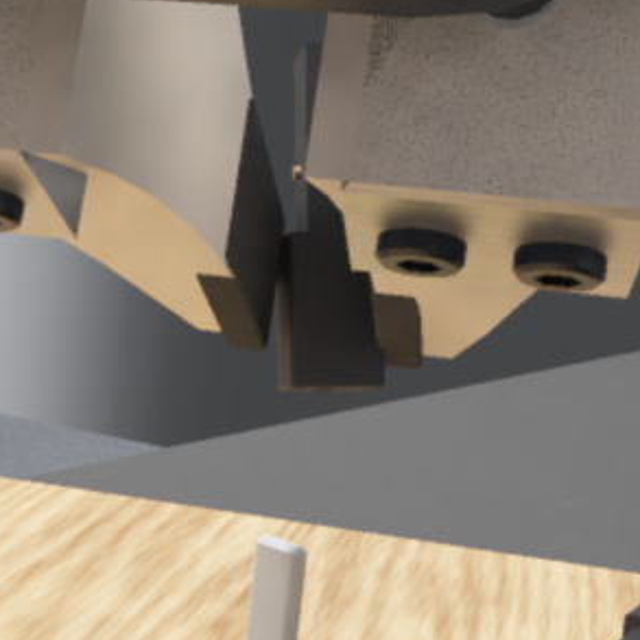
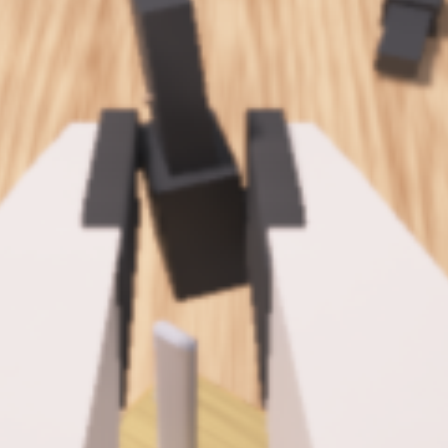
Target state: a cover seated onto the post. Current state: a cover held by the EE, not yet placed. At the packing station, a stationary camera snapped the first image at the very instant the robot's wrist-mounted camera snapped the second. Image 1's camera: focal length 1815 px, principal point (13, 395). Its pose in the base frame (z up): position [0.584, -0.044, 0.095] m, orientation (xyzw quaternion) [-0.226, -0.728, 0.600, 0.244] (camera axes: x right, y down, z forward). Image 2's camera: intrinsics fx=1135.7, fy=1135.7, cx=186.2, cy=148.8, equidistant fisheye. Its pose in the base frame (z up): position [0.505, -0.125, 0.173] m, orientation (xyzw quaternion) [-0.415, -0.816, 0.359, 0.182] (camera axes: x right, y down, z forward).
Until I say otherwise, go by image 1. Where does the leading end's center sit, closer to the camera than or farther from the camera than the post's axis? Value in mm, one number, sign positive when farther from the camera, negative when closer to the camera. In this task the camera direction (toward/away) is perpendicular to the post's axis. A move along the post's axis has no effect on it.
-3.2
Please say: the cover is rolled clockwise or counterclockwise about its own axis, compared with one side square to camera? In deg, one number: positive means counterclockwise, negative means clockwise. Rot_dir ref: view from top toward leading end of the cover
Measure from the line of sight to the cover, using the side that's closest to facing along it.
7.6
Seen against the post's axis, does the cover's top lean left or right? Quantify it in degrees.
7.1° left
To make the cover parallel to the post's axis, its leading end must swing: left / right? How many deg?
7.1° left
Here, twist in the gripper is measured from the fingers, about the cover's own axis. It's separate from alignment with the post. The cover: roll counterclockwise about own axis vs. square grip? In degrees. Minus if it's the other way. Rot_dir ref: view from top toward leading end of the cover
12.0
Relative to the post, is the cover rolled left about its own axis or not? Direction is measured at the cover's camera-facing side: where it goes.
yes
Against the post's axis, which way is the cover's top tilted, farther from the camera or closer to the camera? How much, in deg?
8.9° farther
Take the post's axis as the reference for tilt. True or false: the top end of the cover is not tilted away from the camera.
False
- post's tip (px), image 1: (282, 541)
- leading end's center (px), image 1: (329, 388)
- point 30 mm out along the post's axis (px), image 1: (310, 290)
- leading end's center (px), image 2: (203, 258)
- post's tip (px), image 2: (175, 333)
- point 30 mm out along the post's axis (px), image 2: (174, 182)
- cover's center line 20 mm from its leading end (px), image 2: (181, 128)
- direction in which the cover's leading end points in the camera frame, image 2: [0.14, 0.82, 0.56]
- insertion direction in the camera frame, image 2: [0.00, 0.74, 0.68]
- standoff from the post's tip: 19.2 mm
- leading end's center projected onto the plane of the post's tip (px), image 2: (201, 349)
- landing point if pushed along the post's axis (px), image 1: (310, 551)
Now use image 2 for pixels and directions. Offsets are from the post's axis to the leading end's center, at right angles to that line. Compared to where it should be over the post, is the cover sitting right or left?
right
